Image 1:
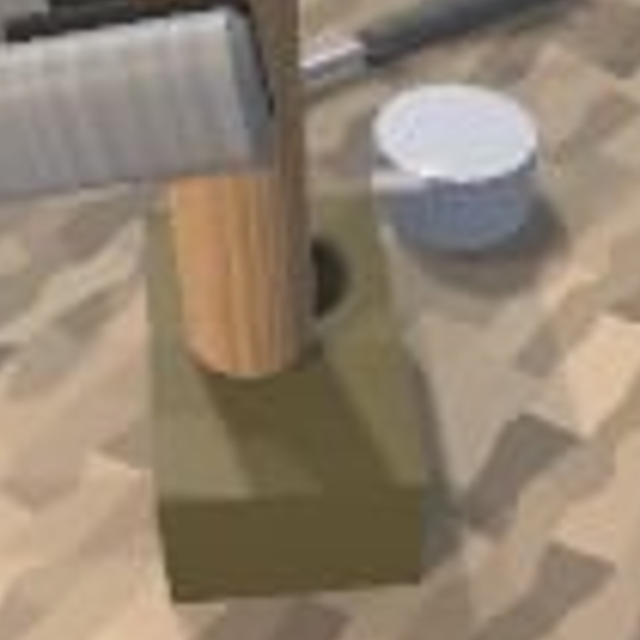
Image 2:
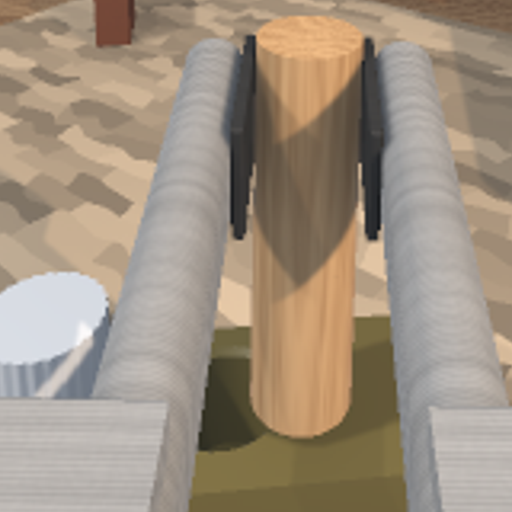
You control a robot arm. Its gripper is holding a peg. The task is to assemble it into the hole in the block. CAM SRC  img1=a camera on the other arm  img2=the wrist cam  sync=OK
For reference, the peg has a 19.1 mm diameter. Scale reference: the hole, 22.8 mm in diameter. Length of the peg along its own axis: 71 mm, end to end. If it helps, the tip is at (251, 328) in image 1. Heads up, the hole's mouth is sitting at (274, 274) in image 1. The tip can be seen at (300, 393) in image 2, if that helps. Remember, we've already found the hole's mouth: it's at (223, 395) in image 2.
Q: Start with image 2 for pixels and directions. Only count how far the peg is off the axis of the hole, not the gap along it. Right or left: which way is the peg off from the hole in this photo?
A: It's off to the right.
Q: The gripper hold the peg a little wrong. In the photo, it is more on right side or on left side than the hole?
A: Right side
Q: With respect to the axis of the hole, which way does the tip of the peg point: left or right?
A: left
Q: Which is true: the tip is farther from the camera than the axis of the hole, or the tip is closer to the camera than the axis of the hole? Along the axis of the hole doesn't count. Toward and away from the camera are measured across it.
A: closer
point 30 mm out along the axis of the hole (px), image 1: (267, 123)
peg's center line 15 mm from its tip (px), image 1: (244, 258)
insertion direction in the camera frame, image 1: [0.06, 0.59, 0.81]
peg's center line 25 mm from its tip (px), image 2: (303, 273)
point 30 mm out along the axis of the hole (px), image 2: (215, 253)
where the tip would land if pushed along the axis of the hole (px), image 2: (301, 408)
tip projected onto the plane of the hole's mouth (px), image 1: (252, 342)
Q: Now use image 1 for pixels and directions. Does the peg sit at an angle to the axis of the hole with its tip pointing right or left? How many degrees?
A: 1° right
